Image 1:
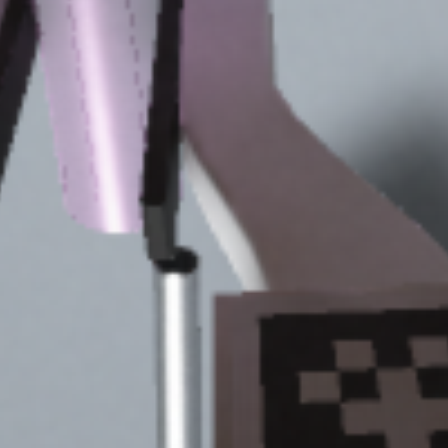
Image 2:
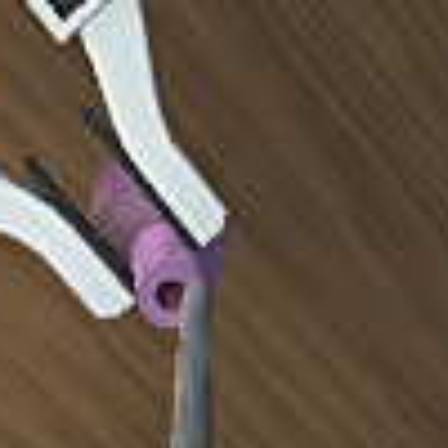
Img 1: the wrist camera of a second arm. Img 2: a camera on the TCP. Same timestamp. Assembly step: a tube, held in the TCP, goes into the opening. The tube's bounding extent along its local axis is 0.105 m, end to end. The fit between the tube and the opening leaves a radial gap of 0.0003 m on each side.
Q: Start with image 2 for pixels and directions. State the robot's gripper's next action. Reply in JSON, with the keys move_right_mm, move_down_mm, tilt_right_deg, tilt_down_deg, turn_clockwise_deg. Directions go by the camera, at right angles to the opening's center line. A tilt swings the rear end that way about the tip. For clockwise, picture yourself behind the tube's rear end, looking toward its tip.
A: {"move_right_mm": -4.0, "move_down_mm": 2.0, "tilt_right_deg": 5, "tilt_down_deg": 0, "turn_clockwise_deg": 0}
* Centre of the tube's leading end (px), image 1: (176, 260)
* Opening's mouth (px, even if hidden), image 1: (124, 196)
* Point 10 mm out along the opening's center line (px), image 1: (134, 273)
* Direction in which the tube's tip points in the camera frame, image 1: [-0.01, -0.93, -0.38]
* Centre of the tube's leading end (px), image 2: (197, 296)
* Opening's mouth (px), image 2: (171, 295)
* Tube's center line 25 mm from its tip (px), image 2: (196, 341)
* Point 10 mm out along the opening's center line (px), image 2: (174, 310)
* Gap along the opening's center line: 9.2 mm
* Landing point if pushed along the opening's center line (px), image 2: (193, 282)
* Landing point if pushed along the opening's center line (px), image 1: (168, 188)

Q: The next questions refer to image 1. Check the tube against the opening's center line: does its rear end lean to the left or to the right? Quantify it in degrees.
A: 5° left

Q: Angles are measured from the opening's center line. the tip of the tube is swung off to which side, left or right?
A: right
